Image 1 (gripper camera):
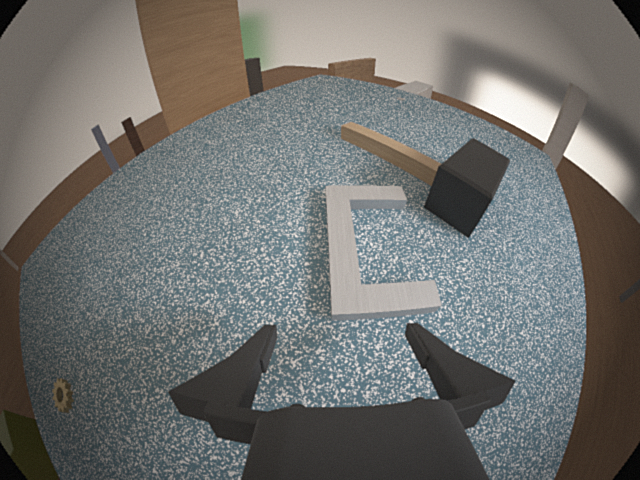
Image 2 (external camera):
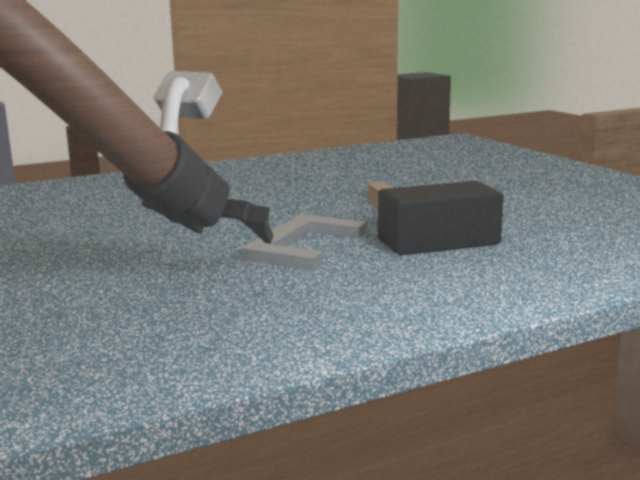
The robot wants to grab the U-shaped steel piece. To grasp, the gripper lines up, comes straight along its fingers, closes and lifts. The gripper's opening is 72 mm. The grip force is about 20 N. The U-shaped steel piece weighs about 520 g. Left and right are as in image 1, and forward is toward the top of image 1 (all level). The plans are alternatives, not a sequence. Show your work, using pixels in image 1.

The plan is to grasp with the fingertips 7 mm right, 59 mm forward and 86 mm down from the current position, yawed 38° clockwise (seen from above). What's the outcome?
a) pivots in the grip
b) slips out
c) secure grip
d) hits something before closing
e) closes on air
Open fingertips: (312, 280) and (370, 320)
Their height above the table: -54 mm
Way in: a finger hits the table at (248, 308).
Answer: d

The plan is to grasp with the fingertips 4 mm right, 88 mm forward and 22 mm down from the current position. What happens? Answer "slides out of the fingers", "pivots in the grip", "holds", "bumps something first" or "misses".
Open fingertips: (296, 234) and (382, 234)
Their height above the table: 10 mm
Way in: clear.
The fingers overlap it by 9 mm from their tips.
Width at the pads: 21 mm
Once gripped, the pads press on it head-on.
Weight: about 520 g
Center of mass: (363, 240)
The pads can hold that.
Answer: holds

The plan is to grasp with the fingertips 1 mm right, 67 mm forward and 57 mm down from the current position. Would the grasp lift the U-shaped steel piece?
Open fingertips: (295, 276) and (375, 276)
Their height above the table: -24 mm
Way in: a finger hits the U-shaped steel piece at (393, 310).
Answer: No
